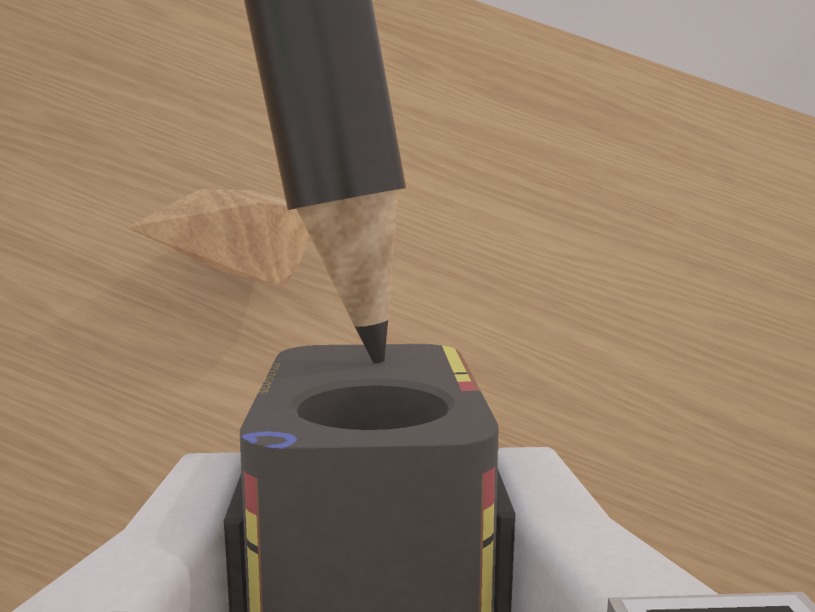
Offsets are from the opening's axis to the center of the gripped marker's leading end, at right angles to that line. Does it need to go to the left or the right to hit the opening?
left
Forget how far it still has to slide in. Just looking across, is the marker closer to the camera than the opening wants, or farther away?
farther away
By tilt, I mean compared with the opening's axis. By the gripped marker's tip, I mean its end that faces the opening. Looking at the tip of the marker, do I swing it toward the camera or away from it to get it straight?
Away
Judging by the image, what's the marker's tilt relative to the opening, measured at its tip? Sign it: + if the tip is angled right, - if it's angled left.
10°
